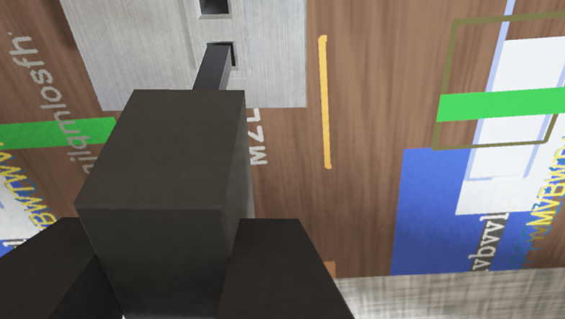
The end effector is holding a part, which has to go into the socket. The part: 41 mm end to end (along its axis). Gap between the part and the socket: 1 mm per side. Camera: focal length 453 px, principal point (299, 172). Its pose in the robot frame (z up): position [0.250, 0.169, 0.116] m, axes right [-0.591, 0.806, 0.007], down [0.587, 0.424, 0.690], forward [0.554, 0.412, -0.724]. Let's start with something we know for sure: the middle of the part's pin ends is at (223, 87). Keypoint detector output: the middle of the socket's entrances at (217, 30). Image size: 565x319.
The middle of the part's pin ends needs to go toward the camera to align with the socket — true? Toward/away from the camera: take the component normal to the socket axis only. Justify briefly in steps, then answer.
Tip at (223, 87), socket at (217, 30)
Gap along the axis ≈ 21.7 mm
Pushed straight in, it lands at (235, 29)
Its miss has a component of 6.2 px toward the camera
Scale that way ≈ 4.43 px/mm
Offset = 6.2 / 4.43 = 1.4 mm
Answer: No
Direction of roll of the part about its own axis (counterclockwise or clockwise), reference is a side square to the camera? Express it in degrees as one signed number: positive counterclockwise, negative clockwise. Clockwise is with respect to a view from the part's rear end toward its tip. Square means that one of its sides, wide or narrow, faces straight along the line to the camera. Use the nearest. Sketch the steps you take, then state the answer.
Across its tip, its midline runs from (213, 87) to (234, 87)
Square to the camera, that would run from (213, 85) to (233, 90)
So it's rolled about 18° counterclockwise
Answer: 18
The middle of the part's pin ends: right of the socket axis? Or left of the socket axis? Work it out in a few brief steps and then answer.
Tip at (223, 87), socket at (217, 30)
Gap along the axis ≈ 21.7 mm
Pushed straight in, it lands at (235, 29)
Its miss has a component of 17.8 px right
Scale that way ≈ 4.97 px/mm
Offset = 17.8 / 4.97 = 3.6 mm
Answer: Right
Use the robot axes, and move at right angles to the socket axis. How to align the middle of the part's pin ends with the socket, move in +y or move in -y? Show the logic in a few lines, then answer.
Move right ≈ -3.6 mm, along [-0.31, 0.95, 0.00]
Move away from the camera ≈ 1.4 mm, along [0.95, 0.31, 0.00]
y: -3.6 × 0.95 + 1.4 × 0.31 = -3.0 mm
Answer: -y
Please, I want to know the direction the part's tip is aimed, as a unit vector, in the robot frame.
[0.03, 0.03, -1.00]
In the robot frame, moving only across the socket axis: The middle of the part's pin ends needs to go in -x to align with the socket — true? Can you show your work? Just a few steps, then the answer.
Move right ≈ -3.6 mm, along [-0.31, 0.95, 0.00]
Move away from the camera ≈ 1.4 mm, along [0.95, 0.31, 0.00]
x: -3.6 × -0.31 + 1.4 × 0.95 = 2.4 mm
Answer: No
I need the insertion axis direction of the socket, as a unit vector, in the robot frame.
[0.00, 0.00, -1.00]
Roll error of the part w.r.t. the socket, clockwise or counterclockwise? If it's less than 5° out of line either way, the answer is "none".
none
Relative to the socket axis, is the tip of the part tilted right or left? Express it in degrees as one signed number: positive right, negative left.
1
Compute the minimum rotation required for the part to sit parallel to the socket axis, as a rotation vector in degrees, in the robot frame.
[-2, 2, 0]
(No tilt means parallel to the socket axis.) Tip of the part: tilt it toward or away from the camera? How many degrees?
Toward, 2°
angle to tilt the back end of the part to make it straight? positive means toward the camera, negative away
-2°
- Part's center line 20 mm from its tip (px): (205, 162)
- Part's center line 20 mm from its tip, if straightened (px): (207, 167)
